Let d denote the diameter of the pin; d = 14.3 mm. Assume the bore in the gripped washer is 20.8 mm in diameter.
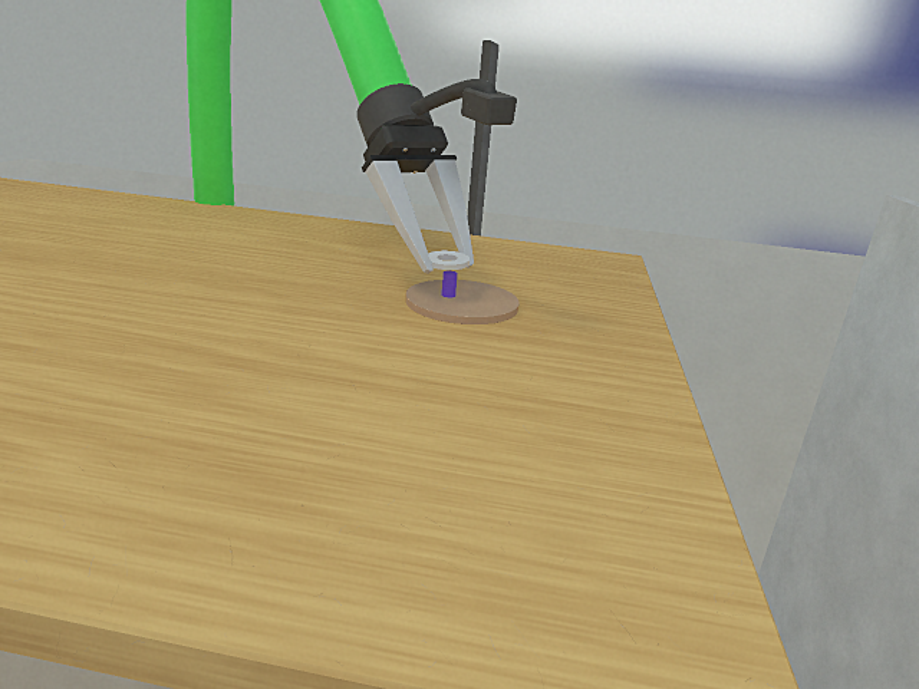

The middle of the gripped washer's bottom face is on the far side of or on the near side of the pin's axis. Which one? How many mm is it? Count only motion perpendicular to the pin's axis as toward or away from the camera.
Can't tell exactly from this view: probably between 1.0 mm to the far side and 22.0 mm to the far side. A closer look or another angle would help.
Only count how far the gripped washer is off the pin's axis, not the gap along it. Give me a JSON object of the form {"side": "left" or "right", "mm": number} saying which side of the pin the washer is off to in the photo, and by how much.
{"side": "left", "mm": 4.0}
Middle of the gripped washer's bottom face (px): [447, 262]
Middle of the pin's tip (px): [450, 272]
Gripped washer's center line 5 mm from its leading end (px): [447, 258]
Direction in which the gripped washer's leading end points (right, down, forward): [-0.05, 0.90, 0.43]
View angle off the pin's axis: 73°
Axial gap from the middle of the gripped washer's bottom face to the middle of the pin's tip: 8.5 mm
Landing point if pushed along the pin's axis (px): [446, 271]
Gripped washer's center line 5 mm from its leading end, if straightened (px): [447, 258]
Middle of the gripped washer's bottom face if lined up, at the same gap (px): [451, 264]
